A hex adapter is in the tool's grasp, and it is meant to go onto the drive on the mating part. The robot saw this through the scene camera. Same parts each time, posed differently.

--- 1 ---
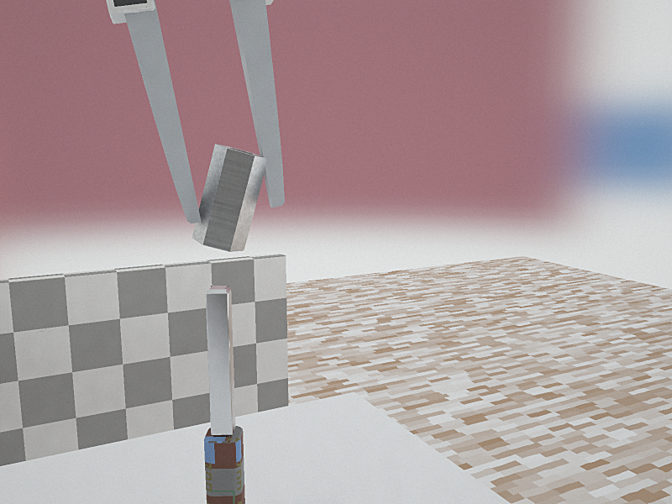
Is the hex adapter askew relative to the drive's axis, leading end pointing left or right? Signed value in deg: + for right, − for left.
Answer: -16
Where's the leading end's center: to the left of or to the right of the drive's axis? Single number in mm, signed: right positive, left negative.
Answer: +0.5
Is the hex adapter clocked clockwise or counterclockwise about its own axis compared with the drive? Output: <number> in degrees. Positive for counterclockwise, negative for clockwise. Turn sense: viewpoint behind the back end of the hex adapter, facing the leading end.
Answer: +6
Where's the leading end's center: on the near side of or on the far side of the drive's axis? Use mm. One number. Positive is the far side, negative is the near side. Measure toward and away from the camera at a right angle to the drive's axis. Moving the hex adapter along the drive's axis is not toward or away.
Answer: +2.8
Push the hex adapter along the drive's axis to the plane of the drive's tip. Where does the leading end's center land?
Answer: (219, 285)
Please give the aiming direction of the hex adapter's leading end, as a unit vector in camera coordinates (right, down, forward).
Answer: [-0.27, 0.95, 0.16]

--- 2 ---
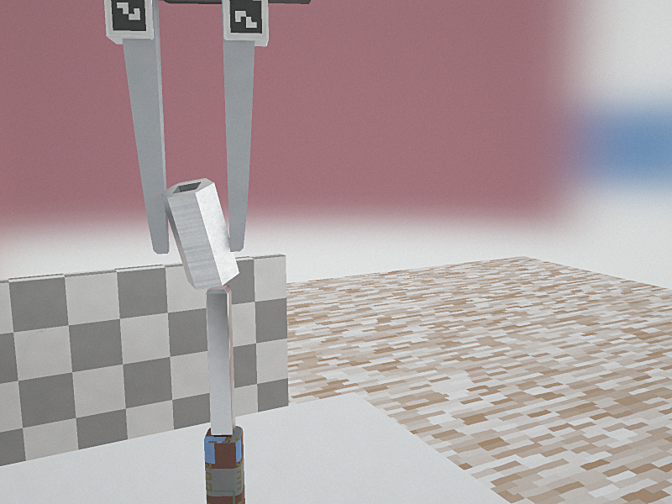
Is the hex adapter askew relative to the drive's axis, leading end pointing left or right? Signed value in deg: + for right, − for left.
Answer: +13
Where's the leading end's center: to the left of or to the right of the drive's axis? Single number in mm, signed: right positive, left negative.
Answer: -1.8
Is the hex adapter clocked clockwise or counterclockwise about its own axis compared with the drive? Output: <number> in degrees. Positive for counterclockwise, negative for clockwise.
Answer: -3
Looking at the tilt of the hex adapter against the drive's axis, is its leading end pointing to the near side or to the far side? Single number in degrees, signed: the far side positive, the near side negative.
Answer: +11
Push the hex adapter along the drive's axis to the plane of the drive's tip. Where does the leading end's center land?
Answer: (214, 287)
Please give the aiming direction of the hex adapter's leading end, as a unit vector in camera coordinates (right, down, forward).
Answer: [0.19, 0.90, 0.39]

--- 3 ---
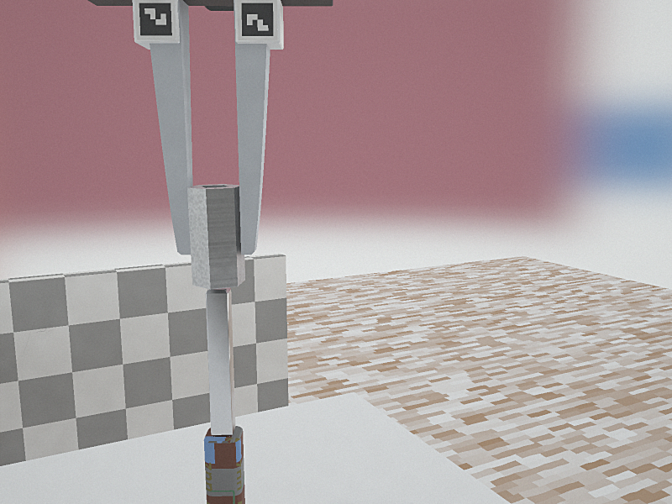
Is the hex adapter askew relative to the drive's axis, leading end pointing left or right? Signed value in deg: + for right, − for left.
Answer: +1
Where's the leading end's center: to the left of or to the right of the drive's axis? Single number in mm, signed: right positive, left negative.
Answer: +0.5
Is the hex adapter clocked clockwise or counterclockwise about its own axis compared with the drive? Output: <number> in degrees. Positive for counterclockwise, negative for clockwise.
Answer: +21
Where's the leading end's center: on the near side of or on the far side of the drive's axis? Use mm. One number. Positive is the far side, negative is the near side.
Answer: -2.0
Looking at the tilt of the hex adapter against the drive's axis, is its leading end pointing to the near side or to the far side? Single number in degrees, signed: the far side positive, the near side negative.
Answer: +1
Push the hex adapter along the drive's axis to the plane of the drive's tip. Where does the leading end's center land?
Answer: (219, 288)
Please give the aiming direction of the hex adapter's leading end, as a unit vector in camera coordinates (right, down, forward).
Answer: [0.01, 0.98, 0.20]

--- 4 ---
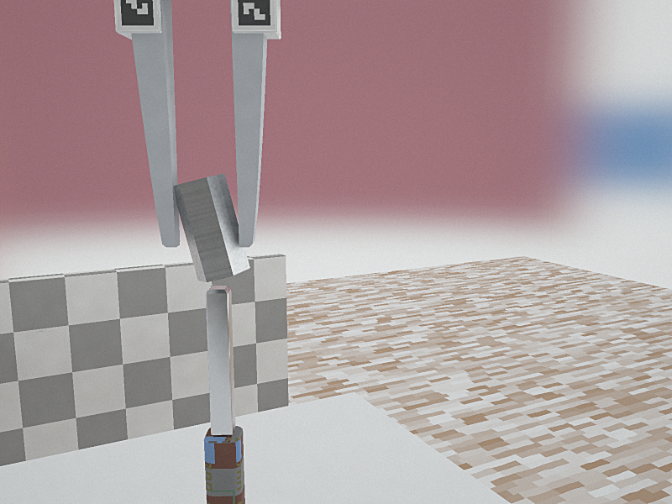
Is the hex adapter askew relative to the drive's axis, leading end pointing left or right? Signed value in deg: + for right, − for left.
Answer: +13
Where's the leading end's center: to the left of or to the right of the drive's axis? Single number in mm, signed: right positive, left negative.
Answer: +2.6
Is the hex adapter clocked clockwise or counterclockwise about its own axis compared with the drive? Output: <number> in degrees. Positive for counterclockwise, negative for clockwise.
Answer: 0
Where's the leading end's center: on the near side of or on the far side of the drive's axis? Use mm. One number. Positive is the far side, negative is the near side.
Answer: -4.2
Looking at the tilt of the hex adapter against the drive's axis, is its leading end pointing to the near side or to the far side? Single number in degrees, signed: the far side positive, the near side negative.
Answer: -4
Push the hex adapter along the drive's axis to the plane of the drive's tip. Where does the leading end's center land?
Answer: (224, 289)
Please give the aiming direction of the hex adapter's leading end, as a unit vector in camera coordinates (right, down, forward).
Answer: [0.24, 0.96, 0.14]

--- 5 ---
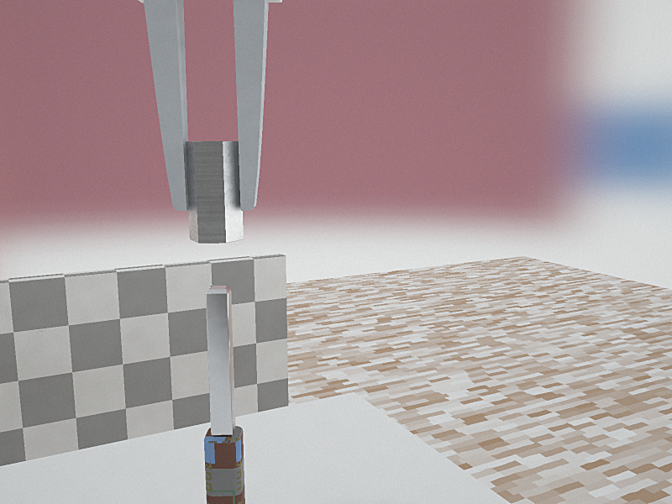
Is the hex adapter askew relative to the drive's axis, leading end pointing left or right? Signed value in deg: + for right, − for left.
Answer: 0
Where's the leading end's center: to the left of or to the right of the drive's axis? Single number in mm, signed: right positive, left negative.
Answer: 0.0
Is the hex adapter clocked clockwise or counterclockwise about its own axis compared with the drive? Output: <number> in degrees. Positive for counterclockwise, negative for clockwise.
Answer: 0
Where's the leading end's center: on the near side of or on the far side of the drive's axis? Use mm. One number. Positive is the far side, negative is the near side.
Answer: 0.0
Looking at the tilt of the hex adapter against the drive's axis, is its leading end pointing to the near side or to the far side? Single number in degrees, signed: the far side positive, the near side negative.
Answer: 0
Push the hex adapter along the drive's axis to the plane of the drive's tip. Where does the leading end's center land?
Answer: (218, 287)
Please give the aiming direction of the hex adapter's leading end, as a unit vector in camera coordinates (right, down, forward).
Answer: [0.00, 0.98, 0.18]

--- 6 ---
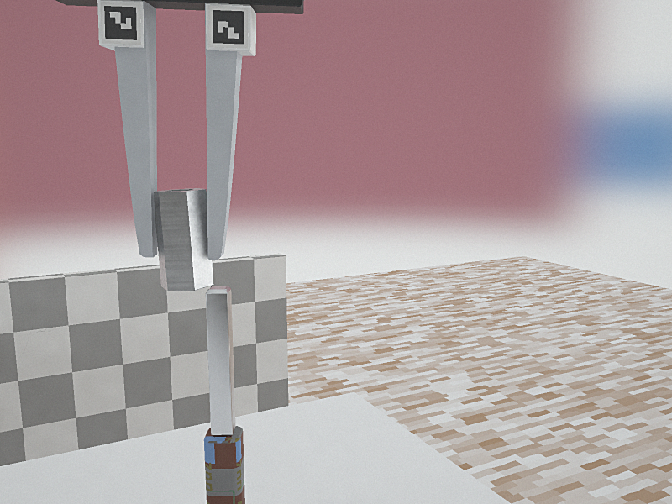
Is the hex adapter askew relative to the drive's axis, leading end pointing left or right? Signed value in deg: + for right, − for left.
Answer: +2
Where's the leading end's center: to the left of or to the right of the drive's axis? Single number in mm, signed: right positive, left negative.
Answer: -12.8
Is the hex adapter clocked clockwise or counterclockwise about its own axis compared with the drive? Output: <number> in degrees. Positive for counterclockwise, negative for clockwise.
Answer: -2
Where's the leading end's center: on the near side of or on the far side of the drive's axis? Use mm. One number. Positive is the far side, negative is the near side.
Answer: +2.9
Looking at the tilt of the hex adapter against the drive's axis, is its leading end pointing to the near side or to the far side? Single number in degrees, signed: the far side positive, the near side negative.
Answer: -1
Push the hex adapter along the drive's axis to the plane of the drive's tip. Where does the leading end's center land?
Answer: (187, 287)
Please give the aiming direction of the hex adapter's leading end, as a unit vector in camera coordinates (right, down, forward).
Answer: [0.04, 0.99, 0.16]

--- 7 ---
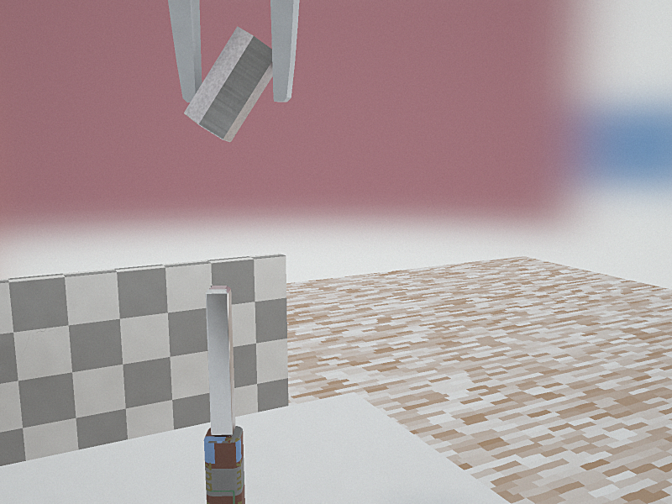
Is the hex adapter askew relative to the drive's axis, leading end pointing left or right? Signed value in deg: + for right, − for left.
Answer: -33
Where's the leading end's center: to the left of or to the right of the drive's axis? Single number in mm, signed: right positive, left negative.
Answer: -2.0
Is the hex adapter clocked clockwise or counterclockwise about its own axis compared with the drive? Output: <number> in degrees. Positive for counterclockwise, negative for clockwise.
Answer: +21
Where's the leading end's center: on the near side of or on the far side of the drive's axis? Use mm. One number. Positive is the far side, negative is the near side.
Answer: +4.5
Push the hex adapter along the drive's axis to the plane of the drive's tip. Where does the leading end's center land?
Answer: (213, 285)
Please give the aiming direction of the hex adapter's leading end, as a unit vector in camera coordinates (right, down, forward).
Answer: [-0.56, 0.82, 0.13]

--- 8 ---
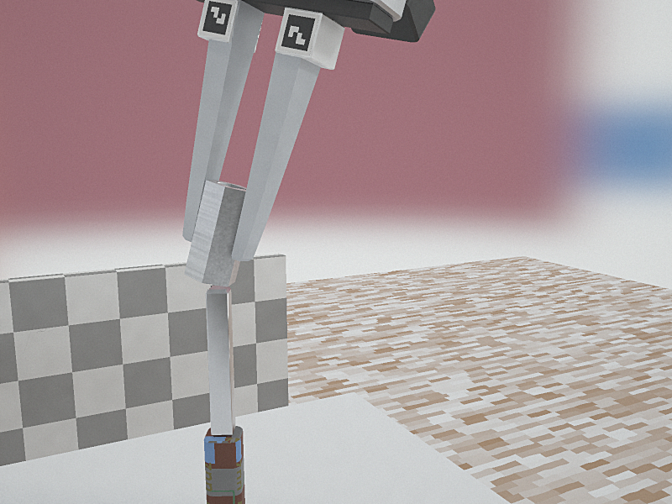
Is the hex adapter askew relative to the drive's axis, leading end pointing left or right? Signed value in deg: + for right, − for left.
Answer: -15
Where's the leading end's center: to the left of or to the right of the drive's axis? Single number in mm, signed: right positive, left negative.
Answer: -3.3
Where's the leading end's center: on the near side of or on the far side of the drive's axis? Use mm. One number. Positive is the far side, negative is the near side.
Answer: +2.1
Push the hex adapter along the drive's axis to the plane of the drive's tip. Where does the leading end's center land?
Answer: (210, 286)
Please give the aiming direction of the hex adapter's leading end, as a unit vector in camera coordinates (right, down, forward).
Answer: [-0.26, 0.95, 0.16]
